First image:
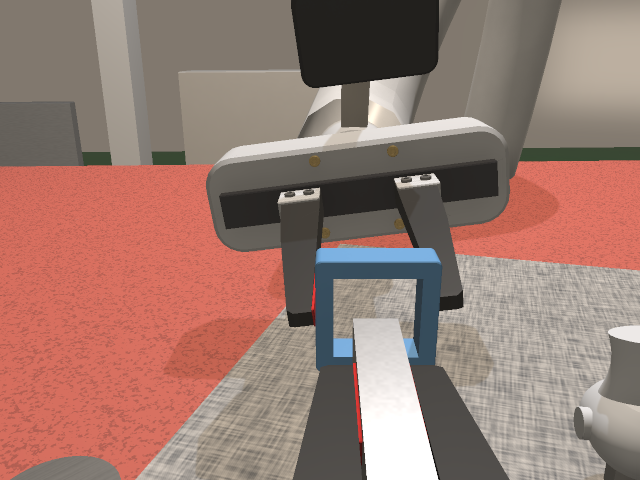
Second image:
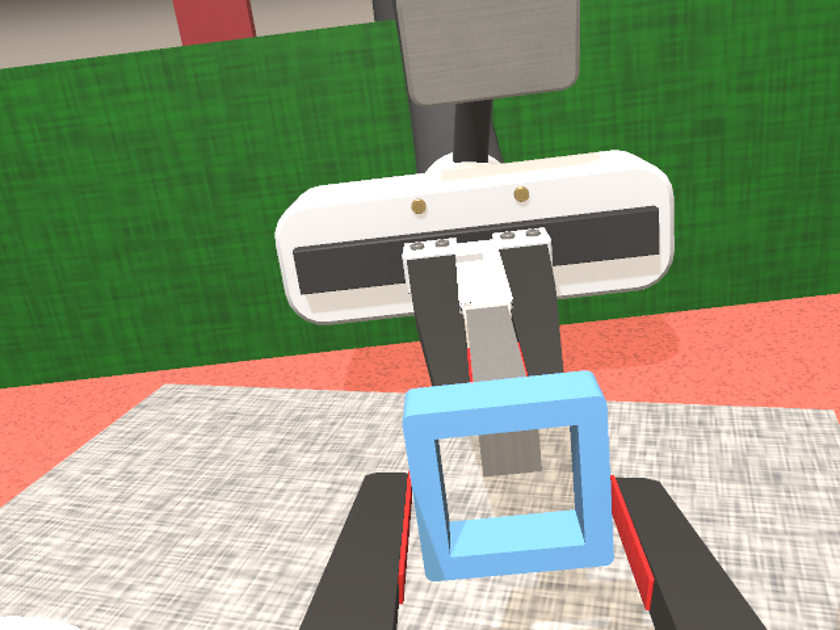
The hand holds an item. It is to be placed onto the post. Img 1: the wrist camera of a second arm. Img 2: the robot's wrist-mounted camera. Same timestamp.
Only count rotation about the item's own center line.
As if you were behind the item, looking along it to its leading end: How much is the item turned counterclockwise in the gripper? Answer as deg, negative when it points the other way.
8
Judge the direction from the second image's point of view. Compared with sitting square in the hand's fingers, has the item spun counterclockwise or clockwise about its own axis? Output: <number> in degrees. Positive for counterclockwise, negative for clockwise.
8
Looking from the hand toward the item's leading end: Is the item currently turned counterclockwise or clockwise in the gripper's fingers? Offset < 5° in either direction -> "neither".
counterclockwise
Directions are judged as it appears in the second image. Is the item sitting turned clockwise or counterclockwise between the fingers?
counterclockwise
